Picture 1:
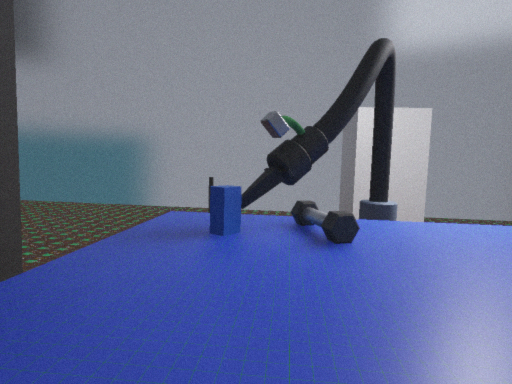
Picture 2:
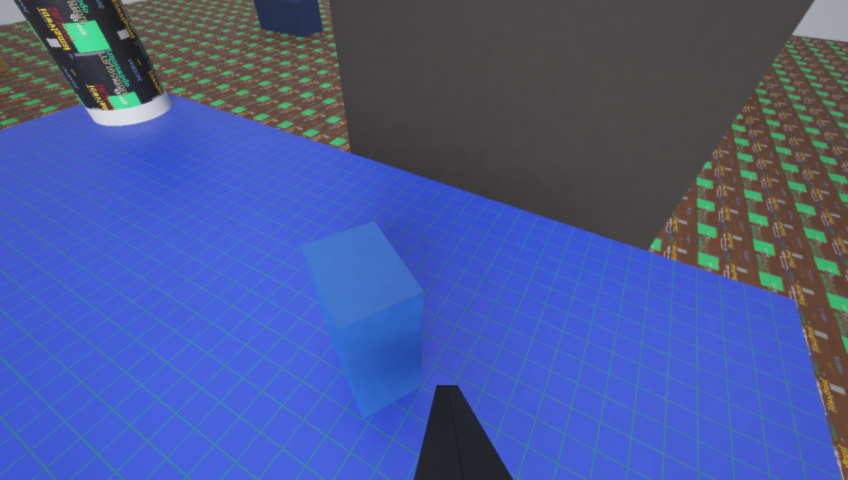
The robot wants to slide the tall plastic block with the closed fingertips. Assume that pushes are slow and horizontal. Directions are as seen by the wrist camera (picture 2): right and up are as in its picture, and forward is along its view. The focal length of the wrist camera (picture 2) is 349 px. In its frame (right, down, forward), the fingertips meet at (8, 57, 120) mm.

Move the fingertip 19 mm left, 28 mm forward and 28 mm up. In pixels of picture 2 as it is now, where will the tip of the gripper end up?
(396, 309)

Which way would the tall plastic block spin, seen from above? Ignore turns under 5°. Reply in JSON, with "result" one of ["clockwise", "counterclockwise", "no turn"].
{"result": "counterclockwise"}
